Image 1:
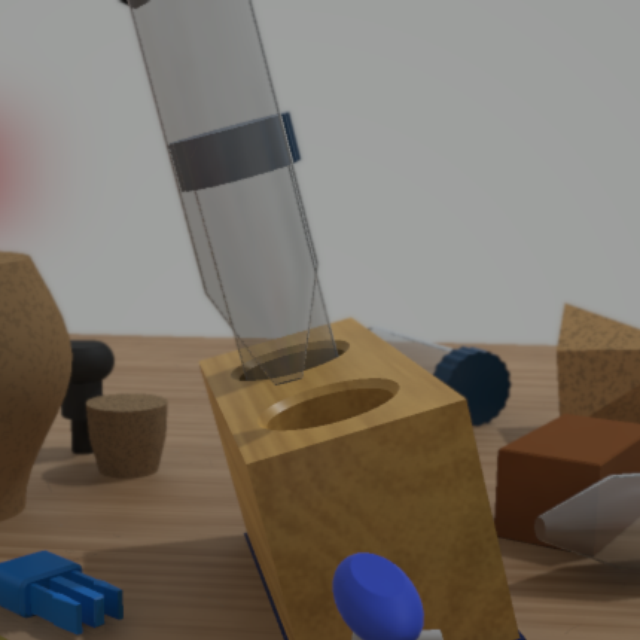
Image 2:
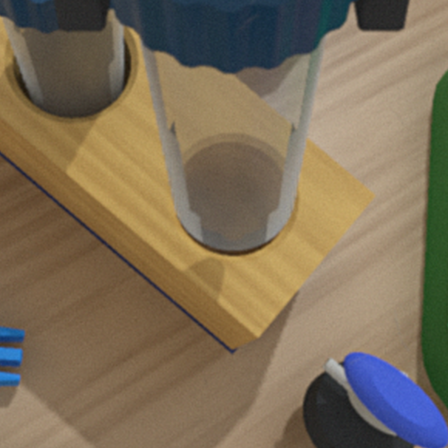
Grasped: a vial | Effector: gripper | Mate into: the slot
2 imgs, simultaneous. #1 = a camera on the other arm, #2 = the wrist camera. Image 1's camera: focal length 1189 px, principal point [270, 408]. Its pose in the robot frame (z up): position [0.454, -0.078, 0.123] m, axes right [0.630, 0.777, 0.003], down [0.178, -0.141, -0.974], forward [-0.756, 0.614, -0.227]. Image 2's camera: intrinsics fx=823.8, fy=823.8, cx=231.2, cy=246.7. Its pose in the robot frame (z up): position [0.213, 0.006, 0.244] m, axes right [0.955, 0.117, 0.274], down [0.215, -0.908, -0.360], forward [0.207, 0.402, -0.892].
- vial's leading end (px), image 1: [288, 381]
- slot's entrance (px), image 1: [327, 403]
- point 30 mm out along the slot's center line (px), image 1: [295, 279]
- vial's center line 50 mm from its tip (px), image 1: [232, 163]
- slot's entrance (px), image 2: [233, 196]
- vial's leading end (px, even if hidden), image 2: [234, 227]
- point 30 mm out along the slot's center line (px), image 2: [249, 164]
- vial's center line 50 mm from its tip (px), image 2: [233, 140]
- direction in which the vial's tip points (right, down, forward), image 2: [0.00, 0.30, 0.95]
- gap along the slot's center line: 9.1 mm
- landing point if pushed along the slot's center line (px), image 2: [229, 234]
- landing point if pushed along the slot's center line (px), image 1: [298, 418]

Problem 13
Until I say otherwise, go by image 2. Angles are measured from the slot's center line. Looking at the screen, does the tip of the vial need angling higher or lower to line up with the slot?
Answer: Higher

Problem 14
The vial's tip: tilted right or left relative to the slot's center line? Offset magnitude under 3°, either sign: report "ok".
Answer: right

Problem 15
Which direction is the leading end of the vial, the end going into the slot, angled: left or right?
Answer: right

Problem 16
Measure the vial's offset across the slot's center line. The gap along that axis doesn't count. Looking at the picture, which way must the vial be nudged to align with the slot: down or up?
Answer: Up

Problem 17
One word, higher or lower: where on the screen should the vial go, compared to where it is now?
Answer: higher
